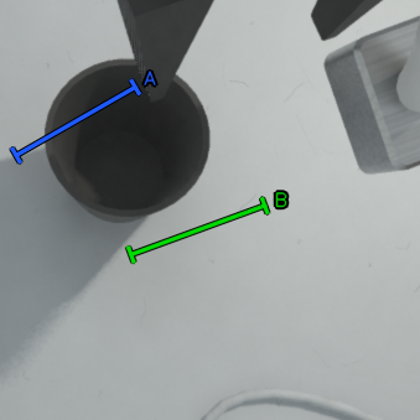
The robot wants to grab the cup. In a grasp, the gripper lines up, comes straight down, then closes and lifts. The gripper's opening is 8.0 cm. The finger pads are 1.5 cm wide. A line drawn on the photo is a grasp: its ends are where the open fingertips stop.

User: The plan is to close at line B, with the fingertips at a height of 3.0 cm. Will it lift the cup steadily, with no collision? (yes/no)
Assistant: no
